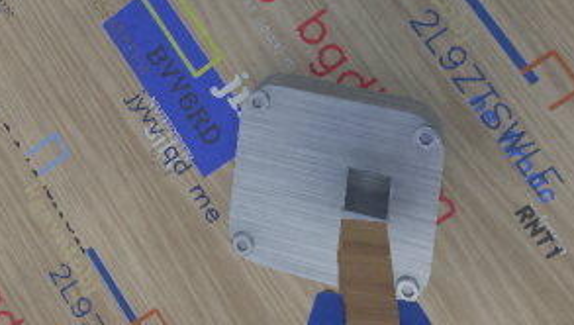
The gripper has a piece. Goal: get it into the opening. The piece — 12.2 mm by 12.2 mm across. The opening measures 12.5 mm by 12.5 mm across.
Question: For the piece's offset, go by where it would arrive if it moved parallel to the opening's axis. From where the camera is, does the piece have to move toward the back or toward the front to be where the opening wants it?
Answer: front
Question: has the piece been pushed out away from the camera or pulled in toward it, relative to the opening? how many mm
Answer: pushed out away from the camera, 5.8 mm
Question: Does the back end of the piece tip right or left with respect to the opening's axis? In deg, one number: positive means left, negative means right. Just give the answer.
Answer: -15
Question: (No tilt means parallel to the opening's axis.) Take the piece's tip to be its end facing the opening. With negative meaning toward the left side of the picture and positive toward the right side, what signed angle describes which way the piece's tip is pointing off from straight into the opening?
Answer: -15°
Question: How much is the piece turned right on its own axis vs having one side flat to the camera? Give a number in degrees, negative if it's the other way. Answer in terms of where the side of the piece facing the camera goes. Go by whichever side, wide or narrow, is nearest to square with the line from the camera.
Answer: 10
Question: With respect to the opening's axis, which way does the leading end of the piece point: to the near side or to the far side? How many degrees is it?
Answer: near side, 16 deg
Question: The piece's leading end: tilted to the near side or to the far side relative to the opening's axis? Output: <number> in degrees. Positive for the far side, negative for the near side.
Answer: -16
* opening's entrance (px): (367, 195)
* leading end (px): (361, 235)
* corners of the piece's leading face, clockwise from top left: (343, 218), (383, 222), (378, 252), (339, 249)
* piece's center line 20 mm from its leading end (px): (367, 306)
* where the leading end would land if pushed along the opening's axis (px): (366, 215)
